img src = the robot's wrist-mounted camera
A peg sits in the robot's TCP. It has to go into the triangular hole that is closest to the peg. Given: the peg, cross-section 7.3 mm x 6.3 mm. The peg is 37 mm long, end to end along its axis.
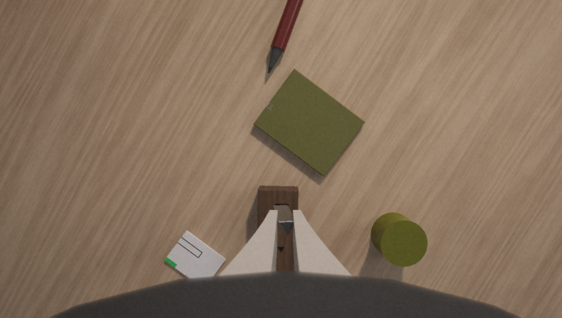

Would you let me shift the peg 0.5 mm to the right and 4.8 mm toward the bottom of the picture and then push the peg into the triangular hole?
Not yet. Swing the peg's tail end 5 degrees to the left, pivoting on its leading end. Then make that move, and guide it straight in.

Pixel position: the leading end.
(280, 209)

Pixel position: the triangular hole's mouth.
(281, 208)

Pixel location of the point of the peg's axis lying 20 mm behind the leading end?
(283, 217)

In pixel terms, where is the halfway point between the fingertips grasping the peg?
(285, 222)

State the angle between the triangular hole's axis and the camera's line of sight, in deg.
11

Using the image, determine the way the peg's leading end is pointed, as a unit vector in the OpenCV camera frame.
[-0.09, -0.04, 1.00]

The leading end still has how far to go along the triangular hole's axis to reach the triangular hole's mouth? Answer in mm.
Hard to tell from nearly end-on: probably 16 to 37 mm. A look from the side would settle it.

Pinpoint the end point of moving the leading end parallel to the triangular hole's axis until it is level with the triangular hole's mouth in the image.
(280, 200)

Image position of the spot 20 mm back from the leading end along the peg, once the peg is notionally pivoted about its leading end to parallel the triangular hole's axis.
(279, 217)
